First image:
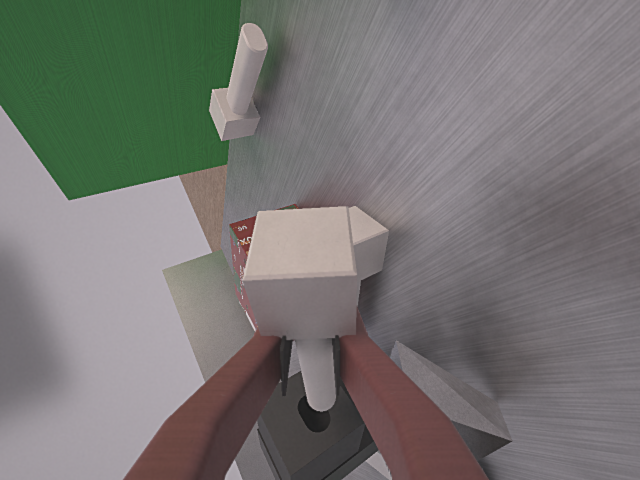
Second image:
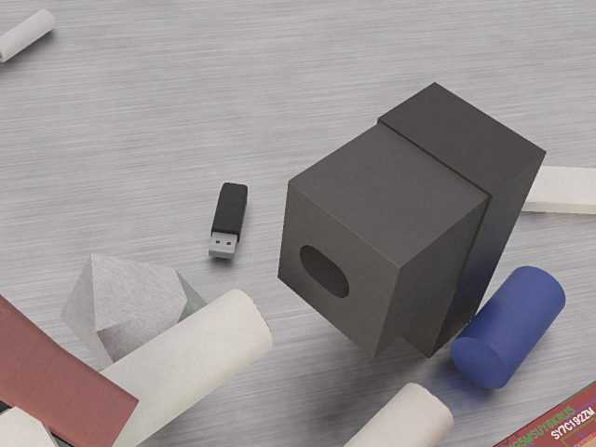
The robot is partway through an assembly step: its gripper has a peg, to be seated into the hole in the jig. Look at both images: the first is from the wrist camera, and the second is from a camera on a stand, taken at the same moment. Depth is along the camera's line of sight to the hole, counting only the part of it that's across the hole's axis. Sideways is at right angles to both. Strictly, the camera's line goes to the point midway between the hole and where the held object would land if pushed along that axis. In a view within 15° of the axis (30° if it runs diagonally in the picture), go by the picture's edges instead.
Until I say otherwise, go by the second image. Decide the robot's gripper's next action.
Swing the peg's tail end 2° down in the image and 6° away from the camera, pivoting on its tip. Roll it 33° counterclockwise, as seen from its tail end. Move the peg 1.8 mm down in the image and 3.7 mm toward the camera. Then push it straight in.
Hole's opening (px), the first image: (313, 412)
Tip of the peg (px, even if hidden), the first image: (321, 389)
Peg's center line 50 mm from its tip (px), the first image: (315, 342)
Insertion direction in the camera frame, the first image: [-0.03, 0.78, 0.62]
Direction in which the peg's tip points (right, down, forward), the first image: [0.06, 0.74, 0.67]
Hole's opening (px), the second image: (324, 271)
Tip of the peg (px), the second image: (252, 318)
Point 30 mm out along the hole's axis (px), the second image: (263, 317)
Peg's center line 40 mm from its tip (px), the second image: (159, 381)
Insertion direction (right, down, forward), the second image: [0.70, -0.48, 0.52]
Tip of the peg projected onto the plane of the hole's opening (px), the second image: (316, 270)
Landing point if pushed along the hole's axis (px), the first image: (319, 414)
